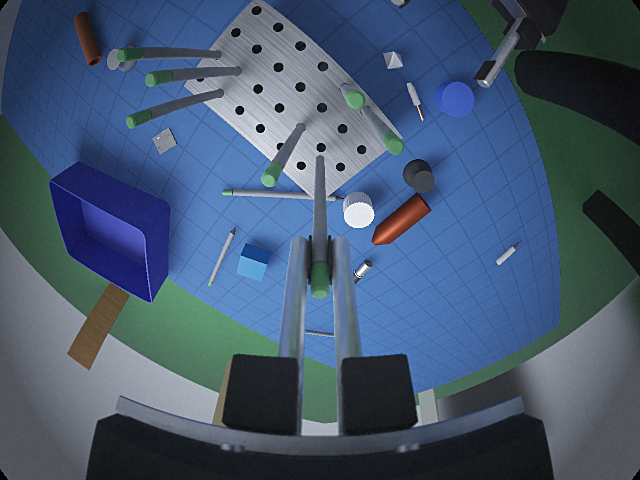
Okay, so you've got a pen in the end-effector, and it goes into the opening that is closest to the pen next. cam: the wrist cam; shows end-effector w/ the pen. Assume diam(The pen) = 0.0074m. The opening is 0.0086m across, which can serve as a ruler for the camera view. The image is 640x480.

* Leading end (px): (320, 155)
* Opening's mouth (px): (321, 147)
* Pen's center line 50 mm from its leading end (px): (320, 180)
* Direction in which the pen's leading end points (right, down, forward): [0.00, -0.64, 0.76]
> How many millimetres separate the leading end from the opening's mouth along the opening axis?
Hard to tell at this size: probably 0 to 9 mm. A closer look would settle it.
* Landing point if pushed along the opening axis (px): (320, 153)
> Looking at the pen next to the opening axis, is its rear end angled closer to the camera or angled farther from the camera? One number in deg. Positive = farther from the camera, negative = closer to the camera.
2
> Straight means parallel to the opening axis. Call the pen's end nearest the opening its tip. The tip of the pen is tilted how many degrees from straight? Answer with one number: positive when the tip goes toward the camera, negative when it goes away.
+2°
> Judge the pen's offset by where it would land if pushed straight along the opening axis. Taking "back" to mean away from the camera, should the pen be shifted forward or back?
forward
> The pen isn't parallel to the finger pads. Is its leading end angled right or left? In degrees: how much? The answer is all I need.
0°
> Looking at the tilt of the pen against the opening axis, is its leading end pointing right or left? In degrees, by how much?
Left, 3°
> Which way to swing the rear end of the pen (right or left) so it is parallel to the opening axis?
Left
